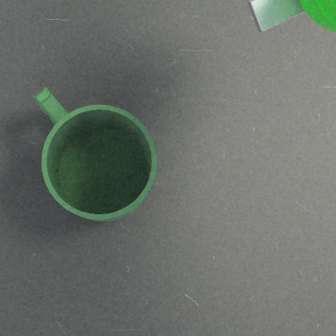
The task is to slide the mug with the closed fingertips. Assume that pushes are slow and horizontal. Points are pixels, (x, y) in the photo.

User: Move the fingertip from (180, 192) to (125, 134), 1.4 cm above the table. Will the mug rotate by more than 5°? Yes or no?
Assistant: Yes
